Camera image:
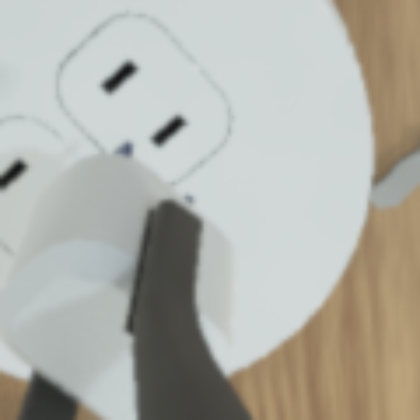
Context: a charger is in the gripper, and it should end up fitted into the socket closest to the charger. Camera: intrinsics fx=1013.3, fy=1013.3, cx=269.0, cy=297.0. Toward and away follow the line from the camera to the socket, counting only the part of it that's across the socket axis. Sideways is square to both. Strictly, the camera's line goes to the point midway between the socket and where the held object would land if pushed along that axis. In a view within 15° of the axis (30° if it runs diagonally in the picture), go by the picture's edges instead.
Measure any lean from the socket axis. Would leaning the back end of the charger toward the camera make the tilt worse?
No
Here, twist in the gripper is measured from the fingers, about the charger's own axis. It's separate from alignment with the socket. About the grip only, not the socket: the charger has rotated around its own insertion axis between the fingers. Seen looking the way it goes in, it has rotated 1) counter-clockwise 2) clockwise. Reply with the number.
2
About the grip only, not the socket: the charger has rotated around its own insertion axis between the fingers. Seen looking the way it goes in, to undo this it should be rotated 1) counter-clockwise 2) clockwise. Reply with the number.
1
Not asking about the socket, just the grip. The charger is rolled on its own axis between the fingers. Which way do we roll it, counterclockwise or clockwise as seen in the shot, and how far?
Counterclockwise, 8°
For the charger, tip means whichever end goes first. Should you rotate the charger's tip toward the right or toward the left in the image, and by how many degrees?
Toward the right, 4°
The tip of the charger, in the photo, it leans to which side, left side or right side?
left
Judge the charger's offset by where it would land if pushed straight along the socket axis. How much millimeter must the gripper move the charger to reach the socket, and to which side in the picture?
5 mm to the left
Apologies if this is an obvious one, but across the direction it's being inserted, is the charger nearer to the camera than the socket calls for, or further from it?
further
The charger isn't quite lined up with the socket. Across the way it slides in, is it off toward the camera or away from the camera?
away
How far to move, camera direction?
3 mm toward the camera.
